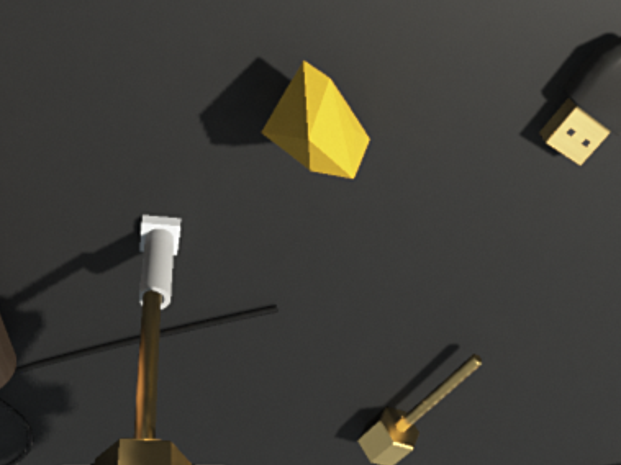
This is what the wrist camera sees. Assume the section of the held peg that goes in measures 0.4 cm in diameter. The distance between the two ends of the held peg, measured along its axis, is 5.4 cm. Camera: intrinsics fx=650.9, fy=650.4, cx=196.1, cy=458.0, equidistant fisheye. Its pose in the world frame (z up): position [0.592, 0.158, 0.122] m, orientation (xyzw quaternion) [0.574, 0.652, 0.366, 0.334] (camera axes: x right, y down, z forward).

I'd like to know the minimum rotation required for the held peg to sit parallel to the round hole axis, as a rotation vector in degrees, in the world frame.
[1, -1, 0]

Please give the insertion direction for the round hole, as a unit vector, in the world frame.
[0.00, 0.00, -1.00]

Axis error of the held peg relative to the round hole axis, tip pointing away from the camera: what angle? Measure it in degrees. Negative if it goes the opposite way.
-1

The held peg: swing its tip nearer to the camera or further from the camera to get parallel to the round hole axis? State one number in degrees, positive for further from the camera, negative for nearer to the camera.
1

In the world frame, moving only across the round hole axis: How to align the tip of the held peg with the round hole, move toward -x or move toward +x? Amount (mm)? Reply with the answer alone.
+x, 3.3 mm

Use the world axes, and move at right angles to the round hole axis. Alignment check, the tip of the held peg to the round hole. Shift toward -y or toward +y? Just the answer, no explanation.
+y

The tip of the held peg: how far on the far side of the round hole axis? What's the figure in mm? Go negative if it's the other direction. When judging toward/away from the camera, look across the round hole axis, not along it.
-3.3

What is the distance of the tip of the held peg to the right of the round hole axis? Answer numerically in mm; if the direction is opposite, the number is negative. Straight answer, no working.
-0.6

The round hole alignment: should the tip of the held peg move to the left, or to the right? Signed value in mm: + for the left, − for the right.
-0.6
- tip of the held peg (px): (152, 295)
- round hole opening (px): (154, 298)
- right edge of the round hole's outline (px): (164, 299)
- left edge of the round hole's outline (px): (144, 298)
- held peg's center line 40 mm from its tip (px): (143, 456)
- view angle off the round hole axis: 45°
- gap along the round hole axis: 2.2 mm
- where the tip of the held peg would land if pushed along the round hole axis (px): (152, 288)
